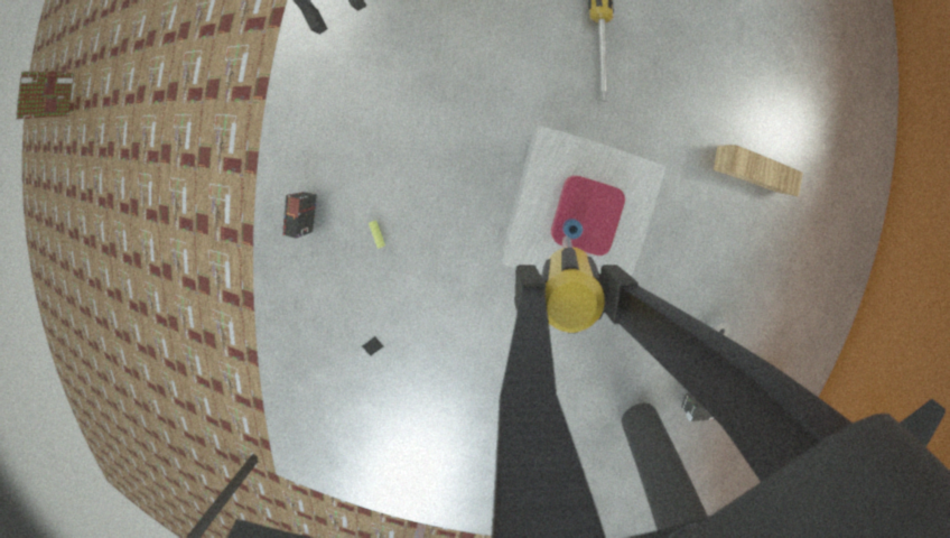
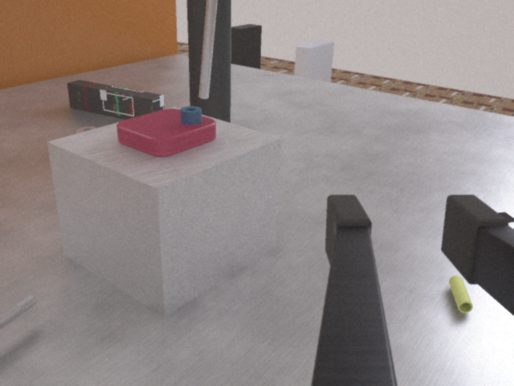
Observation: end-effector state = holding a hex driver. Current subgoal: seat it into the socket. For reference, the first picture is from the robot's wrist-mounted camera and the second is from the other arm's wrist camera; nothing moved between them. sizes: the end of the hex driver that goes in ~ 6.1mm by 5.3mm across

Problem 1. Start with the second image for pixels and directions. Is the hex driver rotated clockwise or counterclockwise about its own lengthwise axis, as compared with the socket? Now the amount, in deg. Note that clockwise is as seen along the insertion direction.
Unclear from this view: somewhere between 1° clockwise and 30° counterclockwise. A closer look or another angle would help.

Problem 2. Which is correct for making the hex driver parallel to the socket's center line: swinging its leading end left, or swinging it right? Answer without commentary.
Right

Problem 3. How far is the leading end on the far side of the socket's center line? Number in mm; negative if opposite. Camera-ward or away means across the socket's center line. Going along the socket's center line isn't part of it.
2

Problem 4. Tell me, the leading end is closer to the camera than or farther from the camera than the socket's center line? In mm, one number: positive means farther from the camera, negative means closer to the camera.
2

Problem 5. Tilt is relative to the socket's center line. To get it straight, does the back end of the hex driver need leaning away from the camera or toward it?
Away from the camera

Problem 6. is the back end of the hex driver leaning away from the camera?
no
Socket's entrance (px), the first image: (573,229)
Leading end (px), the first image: (566,240)
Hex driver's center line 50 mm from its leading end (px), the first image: (568,255)
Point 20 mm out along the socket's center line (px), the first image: (578,235)
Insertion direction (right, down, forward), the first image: [0.11, -0.27, 0.96]
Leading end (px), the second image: (203,97)
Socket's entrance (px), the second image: (191,109)
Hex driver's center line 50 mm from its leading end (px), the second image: (210,16)
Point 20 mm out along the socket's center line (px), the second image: (190,77)
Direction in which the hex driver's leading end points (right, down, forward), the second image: [-0.13, 0.85, 0.50]
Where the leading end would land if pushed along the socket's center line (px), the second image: (203,108)
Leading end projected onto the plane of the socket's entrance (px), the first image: (565,238)

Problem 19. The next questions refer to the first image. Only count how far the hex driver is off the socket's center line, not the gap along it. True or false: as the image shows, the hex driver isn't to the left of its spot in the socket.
False

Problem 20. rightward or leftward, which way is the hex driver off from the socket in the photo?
leftward

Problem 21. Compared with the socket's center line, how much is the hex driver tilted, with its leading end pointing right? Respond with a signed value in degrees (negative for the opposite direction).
7

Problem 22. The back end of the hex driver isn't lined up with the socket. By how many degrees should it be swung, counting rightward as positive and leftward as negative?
+7°
